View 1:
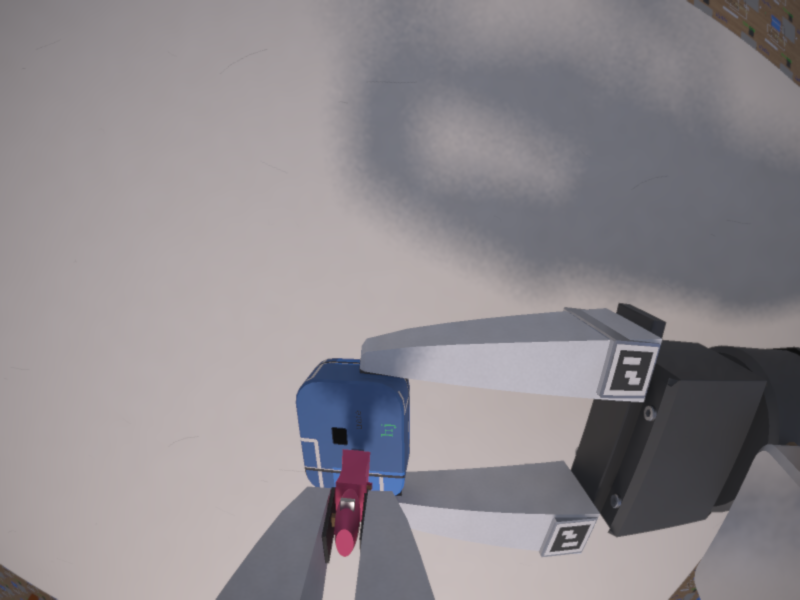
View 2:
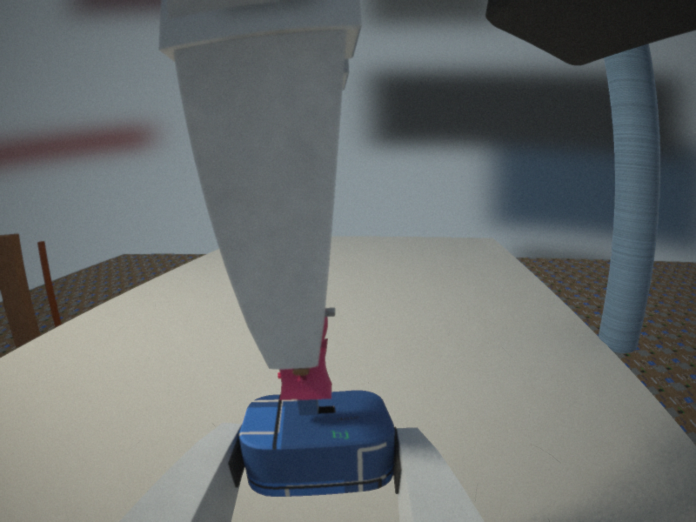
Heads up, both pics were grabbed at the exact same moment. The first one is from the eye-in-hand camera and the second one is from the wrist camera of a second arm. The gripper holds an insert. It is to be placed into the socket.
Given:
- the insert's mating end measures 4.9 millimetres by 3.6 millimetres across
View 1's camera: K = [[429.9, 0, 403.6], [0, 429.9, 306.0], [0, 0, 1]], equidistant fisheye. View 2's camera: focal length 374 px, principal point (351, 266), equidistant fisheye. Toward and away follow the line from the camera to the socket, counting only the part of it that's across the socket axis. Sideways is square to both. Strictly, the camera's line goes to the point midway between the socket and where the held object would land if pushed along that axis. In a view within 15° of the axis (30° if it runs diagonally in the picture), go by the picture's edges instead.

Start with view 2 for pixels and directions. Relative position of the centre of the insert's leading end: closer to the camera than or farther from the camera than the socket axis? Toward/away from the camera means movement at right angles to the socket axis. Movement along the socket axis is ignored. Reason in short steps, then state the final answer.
View 2: leading end at (309, 411), socket at (324, 409)
View 1: leading end at (357, 455), socket at (339, 436)
Let g be the gap along the axis, d the offset away from view 2's camera, and s the offset to the right in view 2
s ≈ -4.2 mm
In view 2 it looks -0.3 mm out along the axis: 0.88 g + 0.47 d + 0.01 s = -0.3
In view 1 it looks 6.8 mm across the axis (right is positive): -0.9 d - 0.43 s = 6.8
Solving: g = 2.7 mm, d = -5.5 mm
So: Closer

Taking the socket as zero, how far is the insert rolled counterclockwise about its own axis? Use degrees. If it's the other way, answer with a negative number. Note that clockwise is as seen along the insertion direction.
-6

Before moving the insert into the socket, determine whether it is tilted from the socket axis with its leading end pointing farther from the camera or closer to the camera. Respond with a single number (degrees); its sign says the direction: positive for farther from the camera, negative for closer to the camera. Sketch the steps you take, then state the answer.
If it were straight, the insert would be seen about 62° from end-on
It's seen about 55° from end-on
Its rear end leans 62 - 55 = 7° closer to the camera, so its leading end points farther from the camera
So: 7

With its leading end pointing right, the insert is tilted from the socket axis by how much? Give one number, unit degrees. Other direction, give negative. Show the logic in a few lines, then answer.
Leading end at (309, 411)
10 mm back along its center line: (304, 379)
If it were straight, that would be at (306, 377)
The difference has a component of 1.7 px left
At about 3.96 px/mm, that's 1.7 / 3.96 = 0.4 mm
Its rear end leans asin(0.4 / 10) = 2° that way, so its leading end points right
So: 2

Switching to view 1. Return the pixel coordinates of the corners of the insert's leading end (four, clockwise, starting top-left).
(351, 447), (364, 449), (363, 462), (350, 461)

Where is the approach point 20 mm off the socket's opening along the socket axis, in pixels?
(319, 478)

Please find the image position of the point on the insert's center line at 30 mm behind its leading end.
(345, 534)

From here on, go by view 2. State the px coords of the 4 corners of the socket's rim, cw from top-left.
(314, 406), (334, 405), (335, 412), (315, 413)

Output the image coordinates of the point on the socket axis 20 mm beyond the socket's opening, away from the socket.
(320, 342)

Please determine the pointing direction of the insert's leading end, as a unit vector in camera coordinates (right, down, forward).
[0.06, 0.97, 0.23]

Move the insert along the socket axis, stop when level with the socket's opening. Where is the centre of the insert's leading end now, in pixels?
(309, 420)

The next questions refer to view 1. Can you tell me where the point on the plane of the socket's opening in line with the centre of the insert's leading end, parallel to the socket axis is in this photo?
(359, 450)
